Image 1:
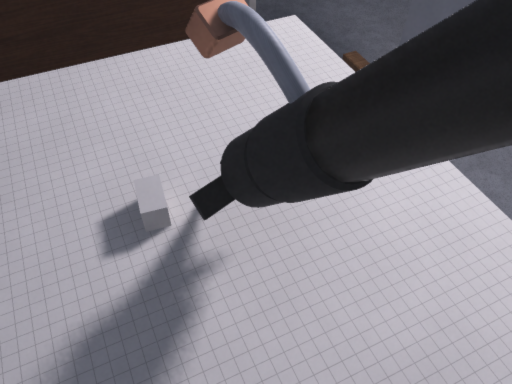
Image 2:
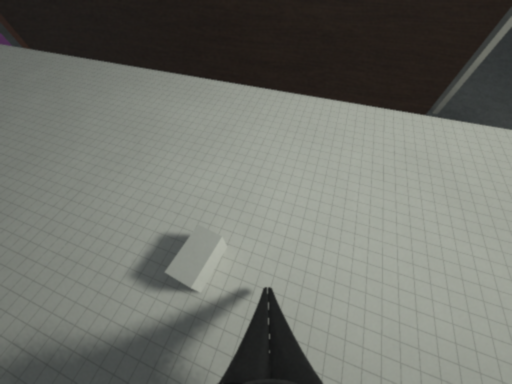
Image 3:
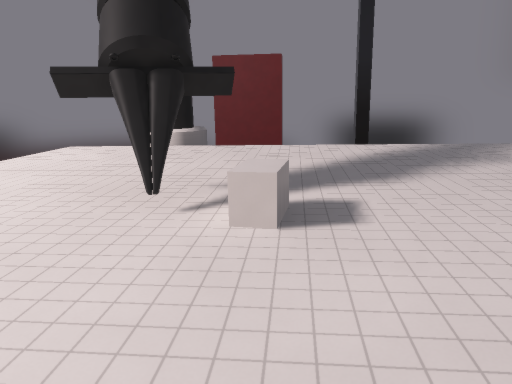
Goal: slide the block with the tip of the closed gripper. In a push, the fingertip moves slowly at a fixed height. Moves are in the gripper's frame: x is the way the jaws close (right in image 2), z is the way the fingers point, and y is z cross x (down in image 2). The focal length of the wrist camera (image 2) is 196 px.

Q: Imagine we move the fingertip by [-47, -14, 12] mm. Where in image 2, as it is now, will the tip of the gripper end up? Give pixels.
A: [207, 261]

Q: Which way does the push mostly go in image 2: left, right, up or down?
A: left

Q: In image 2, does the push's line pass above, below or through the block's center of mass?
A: Through it

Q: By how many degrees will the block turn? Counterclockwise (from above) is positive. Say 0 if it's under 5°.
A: 0
